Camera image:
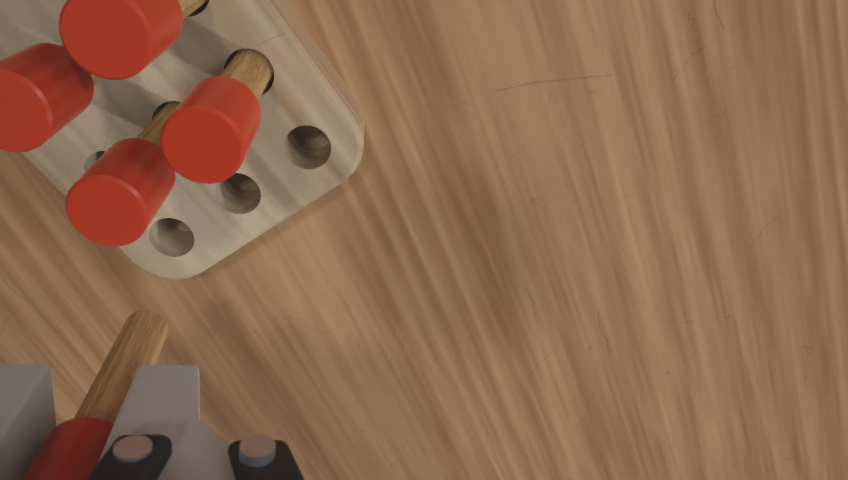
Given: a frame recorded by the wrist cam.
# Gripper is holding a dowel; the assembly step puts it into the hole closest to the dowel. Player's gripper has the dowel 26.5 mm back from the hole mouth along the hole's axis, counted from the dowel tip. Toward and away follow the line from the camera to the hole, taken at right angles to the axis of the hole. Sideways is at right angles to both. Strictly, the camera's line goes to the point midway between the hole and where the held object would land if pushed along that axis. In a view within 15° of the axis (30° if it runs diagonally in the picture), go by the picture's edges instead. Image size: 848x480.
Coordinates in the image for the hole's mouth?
(171, 237)
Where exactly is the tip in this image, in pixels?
(147, 326)
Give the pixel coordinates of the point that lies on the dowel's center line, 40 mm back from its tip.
(88, 452)
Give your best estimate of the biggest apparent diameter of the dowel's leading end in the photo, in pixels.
36 px
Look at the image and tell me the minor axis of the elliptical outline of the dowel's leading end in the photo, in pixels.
30 px
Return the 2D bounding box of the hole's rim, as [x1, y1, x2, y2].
[148, 217, 194, 256]
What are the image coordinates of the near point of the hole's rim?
(180, 220)
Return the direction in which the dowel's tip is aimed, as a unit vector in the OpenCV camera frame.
[-0.15, -0.37, 0.92]
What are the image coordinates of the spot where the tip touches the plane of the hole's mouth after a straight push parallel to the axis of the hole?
(179, 262)
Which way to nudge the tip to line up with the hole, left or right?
left
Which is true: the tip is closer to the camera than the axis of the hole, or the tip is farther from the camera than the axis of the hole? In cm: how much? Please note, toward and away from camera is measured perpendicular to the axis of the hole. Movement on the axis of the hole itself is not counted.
farther, 0.54 cm
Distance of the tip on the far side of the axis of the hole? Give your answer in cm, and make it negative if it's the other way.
0.54
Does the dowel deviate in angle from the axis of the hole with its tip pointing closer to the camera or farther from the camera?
farther
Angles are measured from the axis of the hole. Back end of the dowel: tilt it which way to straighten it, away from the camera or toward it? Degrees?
Away from the camera, 8°
